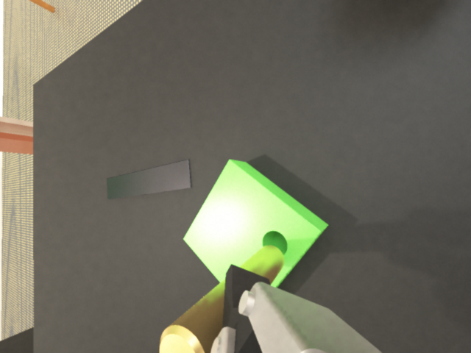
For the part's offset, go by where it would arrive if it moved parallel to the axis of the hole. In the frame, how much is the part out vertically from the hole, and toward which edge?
6 mm, toward the bottom edge
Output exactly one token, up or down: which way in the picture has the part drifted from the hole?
down
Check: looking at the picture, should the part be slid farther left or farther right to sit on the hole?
Farther left
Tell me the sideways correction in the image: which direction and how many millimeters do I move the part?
Left, 1 mm
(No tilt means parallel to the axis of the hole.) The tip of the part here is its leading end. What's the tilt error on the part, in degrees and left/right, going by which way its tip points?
5° left
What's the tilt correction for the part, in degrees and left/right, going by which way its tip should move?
5° right
